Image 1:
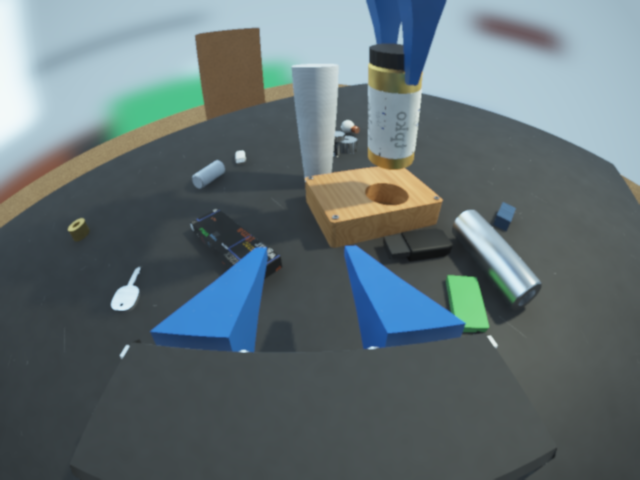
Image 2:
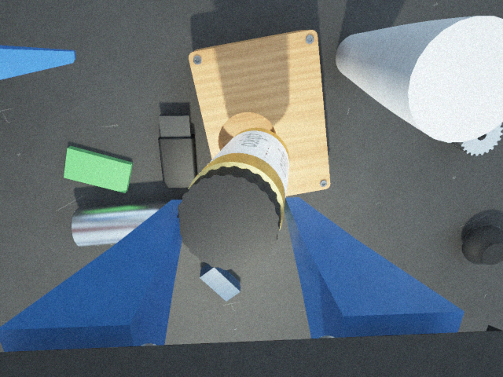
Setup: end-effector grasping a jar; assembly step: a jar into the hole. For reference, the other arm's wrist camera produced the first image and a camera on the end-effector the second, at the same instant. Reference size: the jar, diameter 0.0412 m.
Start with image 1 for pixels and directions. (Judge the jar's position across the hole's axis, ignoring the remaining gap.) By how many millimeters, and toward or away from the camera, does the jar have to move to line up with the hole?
5 mm toward the camera.

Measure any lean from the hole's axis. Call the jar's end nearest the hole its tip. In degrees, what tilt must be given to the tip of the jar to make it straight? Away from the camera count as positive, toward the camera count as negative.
-12°

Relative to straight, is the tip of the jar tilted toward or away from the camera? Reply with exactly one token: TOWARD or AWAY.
AWAY
